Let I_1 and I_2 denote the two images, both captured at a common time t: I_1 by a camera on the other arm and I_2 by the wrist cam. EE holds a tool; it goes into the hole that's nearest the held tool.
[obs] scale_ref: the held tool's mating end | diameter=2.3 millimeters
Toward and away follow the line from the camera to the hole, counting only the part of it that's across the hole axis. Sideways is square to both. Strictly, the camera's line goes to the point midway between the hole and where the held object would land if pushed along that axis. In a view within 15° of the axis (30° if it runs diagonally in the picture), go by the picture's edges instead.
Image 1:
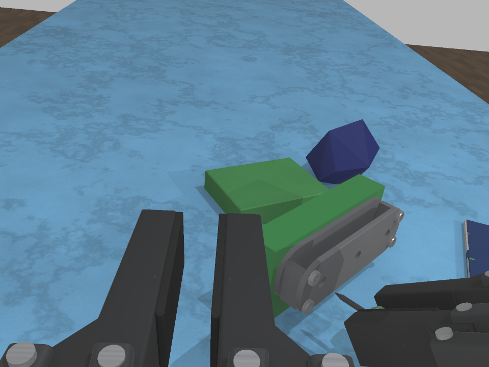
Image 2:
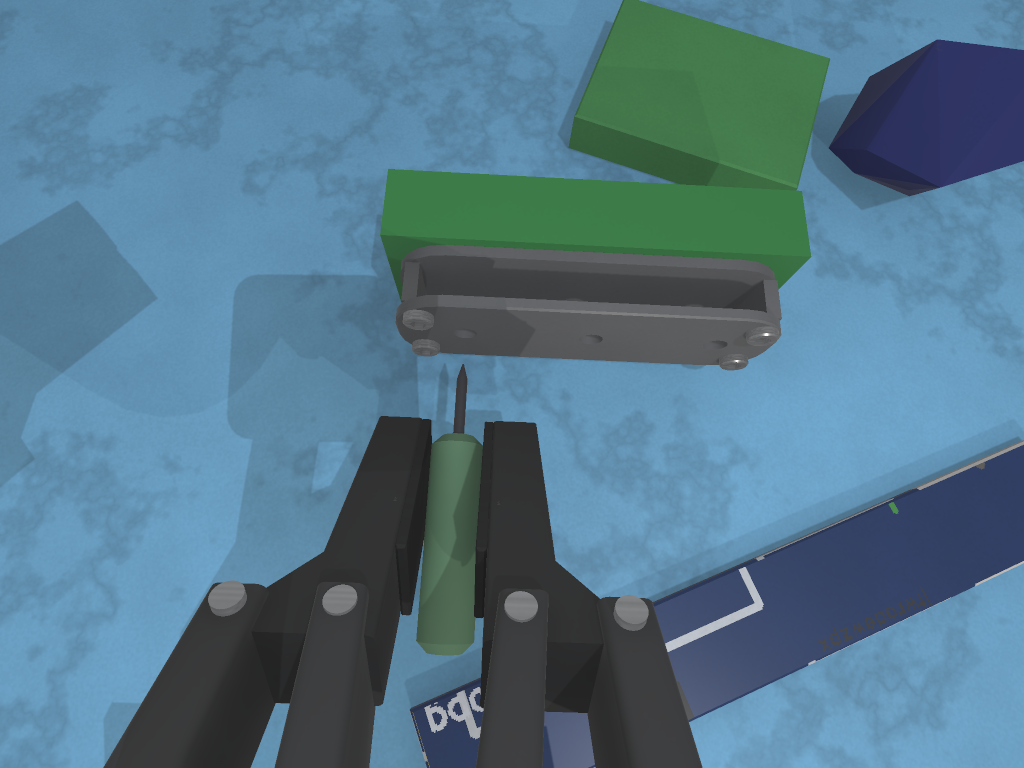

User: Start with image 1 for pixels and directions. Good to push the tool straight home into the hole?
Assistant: Yes. It's lined up and straight, so slide it straight in.
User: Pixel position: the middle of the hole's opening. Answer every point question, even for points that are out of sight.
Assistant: (322, 282)
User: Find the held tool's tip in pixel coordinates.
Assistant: (335, 292)
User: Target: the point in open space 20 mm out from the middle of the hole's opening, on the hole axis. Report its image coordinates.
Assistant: (363, 308)
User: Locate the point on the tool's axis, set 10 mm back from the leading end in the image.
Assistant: (355, 306)
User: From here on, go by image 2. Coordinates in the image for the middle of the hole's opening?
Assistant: (465, 333)
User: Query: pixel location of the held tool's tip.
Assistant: (463, 364)
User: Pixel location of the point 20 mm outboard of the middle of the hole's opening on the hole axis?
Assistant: (459, 422)
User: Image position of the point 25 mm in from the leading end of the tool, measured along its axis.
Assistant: (455, 480)
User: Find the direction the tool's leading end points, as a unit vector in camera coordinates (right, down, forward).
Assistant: [0.04, -0.95, 0.31]
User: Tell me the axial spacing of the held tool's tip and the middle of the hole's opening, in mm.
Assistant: 7
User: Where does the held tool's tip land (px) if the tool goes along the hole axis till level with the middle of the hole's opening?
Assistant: (465, 335)
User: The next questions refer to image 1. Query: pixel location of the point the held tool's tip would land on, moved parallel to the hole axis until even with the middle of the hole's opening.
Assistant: (321, 284)
